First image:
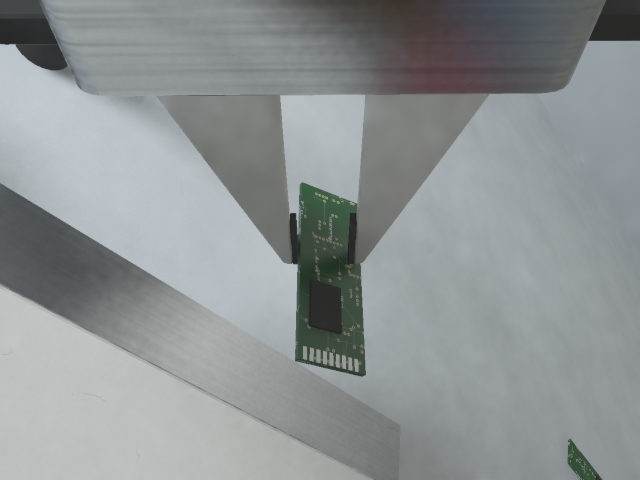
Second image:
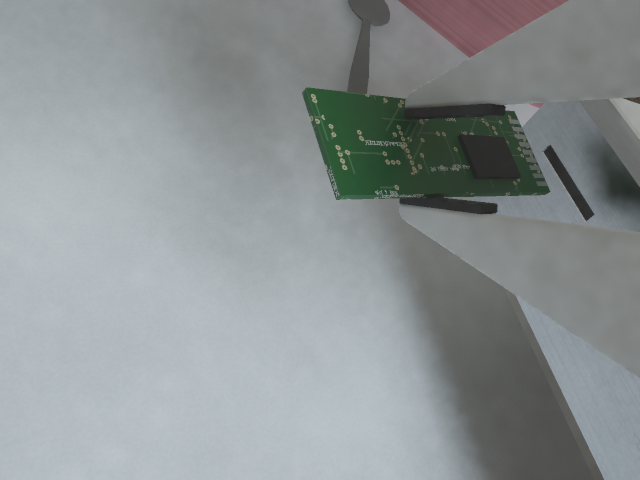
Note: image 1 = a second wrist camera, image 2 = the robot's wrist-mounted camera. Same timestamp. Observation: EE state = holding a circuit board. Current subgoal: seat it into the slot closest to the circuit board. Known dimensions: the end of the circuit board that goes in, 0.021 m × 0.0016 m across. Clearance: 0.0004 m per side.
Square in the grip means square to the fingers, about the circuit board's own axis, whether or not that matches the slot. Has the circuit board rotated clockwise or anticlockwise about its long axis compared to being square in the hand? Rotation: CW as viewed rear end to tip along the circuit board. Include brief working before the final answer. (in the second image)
Across its tip, its midline runs from [512, 113] to [548, 193]
Square in the fingers, that would run from [534, 105] to [525, 198]
So it's rolled about 32° anticlockwise
So: Anticlockwise
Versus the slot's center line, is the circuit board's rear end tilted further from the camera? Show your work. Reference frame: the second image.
If it were straight, the circuit board would be seen about 43° from end-on
It's seen about 35° from end-on
Its rear end leans 43 - 35 = 8° nearer to the camera, so its tip points further from the camera
So: No
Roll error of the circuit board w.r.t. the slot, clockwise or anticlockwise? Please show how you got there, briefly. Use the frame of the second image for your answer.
Across its tip, its midline runs from [512, 113] to [548, 193]
Matched to the slot, that would run from [505, 119] to [556, 187]
So it's rolled about 12° clockwise
So: Clockwise
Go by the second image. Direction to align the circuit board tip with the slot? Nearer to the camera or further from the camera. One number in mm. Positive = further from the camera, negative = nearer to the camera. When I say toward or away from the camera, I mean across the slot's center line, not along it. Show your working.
The second image: tip at [529, 152], slot at [566, 181]
The first image: tip at [331, 368], slot at [306, 403]
Let g be the gap along the axis, d the offset away from the second image's camera, and s the offset downward in the second image
s ≈ -4.6 mm
In the second image it looks 9.3 mm out along the axis: 0.63 g + 0.78 d + 0.02 s = 9.3
In the first image it looks 9.6 mm out along the axis: 0.9 g - 0.42 d - 0.1 s = 9.6
Solving: g = 11.5 mm, d = 2.8 mm
So: -2.8
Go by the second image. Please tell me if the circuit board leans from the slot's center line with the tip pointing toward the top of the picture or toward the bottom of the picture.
Up
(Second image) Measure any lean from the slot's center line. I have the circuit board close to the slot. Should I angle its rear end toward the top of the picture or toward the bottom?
Top
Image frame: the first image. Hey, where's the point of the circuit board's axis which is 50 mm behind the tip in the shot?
[329, 215]
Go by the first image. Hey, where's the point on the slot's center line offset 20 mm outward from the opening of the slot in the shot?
[317, 334]
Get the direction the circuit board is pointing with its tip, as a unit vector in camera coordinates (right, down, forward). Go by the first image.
[0.00, 0.83, -0.56]
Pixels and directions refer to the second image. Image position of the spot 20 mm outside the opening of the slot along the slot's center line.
[506, 168]
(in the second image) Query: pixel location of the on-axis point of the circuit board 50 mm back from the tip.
[359, 143]
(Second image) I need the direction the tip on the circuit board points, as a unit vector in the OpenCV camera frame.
[0.82, -0.06, 0.58]
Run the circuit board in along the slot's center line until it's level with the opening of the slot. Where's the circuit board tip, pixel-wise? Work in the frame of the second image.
[563, 160]
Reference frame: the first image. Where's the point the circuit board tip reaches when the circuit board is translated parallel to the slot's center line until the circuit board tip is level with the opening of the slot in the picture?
[325, 409]
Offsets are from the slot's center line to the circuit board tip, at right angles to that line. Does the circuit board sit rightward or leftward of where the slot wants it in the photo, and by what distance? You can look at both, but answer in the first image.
Rightward, 5.1 mm
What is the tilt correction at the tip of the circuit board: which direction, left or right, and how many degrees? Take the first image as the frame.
Left, 8°
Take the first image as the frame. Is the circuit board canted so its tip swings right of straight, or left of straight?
Right
